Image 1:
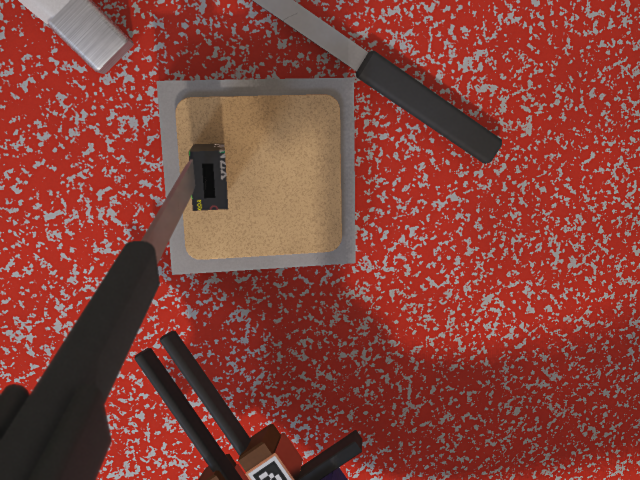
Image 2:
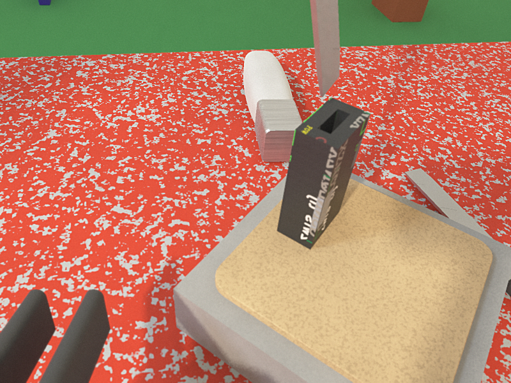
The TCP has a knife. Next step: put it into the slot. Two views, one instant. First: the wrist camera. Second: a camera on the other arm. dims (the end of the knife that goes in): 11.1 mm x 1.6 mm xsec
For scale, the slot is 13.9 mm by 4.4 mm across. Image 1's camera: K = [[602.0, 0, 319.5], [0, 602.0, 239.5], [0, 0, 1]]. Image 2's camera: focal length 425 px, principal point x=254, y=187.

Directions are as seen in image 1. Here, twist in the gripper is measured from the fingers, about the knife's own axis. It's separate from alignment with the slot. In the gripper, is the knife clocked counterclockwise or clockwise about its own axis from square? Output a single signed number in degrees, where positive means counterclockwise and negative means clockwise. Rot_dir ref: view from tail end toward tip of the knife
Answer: 0

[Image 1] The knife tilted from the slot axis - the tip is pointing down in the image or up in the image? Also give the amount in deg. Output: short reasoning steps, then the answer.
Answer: Tip at x=192, y=172
50 mm back along its center line: x=162, y=228
If it were straight, that would be at x=185, y=190
The difference has a component of 39.0 px down in the image
At about 3.23 px/mm, that's 39.0 / 3.23 = 12.1 mm
Its tail end leans asin(12.1 / 50) = 14° that way, so its tip points up in the image
Answer: up, 14 deg

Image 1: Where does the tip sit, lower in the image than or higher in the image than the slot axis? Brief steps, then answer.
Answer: Tip at x=192, y=172, slot at x=208, y=180
Gap along the axis ≈ 7.9 mm
Pushed straight in, it lands at x=193, y=170
Its miss has a component of 10.8 px up in the image
Scale that way ≈ 2.52 px/mm
Offset = 10.8 / 2.52 = 4.3 mm
Answer: higher

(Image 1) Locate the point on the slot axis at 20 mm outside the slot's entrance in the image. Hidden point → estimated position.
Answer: x=207, y=187

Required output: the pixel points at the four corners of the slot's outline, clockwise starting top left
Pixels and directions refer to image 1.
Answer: x=201, y=163, x=213, y=163, x=215, y=197, x=204, y=198

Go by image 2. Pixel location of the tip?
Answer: x=330, y=86

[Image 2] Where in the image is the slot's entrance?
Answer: x=334, y=121

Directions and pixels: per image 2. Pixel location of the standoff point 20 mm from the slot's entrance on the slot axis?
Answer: x=349, y=60

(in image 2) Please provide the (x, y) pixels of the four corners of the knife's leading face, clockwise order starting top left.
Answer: x=337, y=75, x=339, y=76, x=322, y=97, x=320, y=96

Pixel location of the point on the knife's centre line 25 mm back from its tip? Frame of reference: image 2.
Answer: x=325, y=8

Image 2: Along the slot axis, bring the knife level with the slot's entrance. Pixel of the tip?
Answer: x=325, y=108
